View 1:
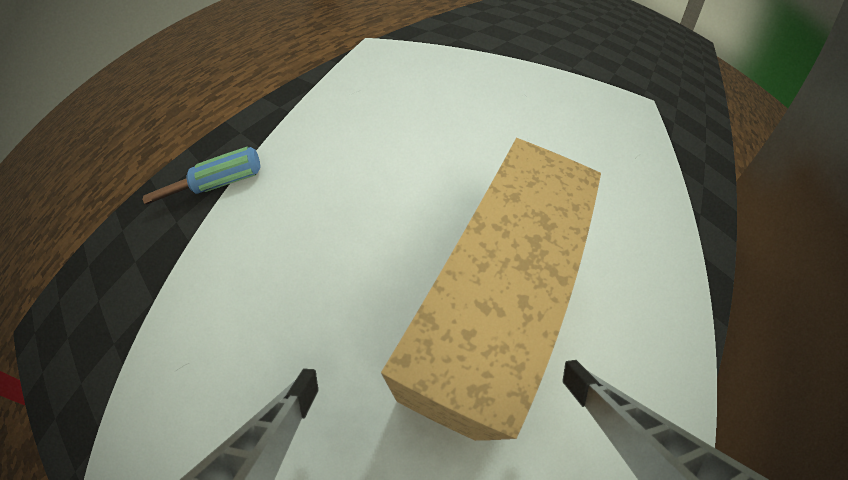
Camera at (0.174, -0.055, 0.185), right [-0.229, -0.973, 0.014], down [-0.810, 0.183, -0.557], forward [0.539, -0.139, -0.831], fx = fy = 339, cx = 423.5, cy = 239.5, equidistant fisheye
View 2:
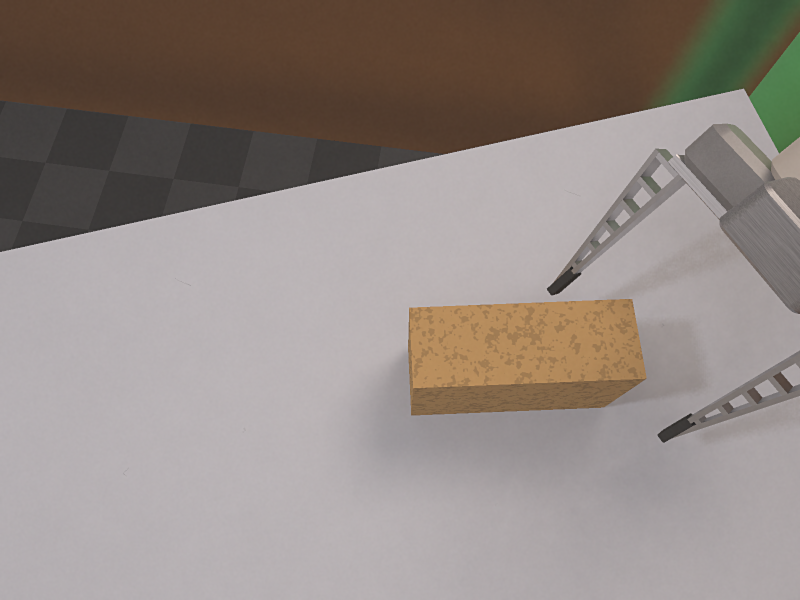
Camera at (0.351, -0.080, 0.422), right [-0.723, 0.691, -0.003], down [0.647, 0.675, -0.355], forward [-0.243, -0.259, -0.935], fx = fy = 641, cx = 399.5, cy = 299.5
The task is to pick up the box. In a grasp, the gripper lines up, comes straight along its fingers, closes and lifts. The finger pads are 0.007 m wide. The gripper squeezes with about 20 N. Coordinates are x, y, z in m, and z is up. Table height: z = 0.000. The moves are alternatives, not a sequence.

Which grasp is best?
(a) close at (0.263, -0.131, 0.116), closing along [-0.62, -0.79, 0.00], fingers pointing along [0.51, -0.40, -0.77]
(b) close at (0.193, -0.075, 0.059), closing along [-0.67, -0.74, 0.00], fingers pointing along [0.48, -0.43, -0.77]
(b)

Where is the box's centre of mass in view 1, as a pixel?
(500, 294)

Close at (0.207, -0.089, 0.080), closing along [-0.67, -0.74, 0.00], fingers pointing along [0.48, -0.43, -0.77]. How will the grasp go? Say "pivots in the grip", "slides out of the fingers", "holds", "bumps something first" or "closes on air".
holds

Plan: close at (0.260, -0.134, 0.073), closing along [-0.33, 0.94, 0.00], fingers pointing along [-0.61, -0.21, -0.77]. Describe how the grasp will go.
A finger hits the box on the way in.

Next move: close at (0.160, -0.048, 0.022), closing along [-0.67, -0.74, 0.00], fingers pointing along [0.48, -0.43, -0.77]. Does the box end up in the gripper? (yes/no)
no

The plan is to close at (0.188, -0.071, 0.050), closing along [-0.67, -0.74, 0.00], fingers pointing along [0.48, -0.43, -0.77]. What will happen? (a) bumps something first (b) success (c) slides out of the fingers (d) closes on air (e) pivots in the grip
b

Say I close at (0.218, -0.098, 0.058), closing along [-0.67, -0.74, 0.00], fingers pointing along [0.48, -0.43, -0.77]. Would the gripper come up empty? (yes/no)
no

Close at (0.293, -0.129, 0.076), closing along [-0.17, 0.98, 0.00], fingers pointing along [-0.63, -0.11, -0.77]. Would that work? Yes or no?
No

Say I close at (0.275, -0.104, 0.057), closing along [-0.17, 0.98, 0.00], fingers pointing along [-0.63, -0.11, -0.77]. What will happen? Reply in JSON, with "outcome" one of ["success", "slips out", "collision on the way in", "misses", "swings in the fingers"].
{"outcome": "slips out"}

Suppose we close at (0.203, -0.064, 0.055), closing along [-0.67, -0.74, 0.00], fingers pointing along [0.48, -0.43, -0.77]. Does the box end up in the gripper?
Yes

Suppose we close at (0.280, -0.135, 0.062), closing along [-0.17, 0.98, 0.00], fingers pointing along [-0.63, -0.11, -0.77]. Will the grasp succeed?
No.

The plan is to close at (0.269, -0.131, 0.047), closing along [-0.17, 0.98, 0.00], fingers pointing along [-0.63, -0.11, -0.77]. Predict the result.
It slips out as the fingers close.
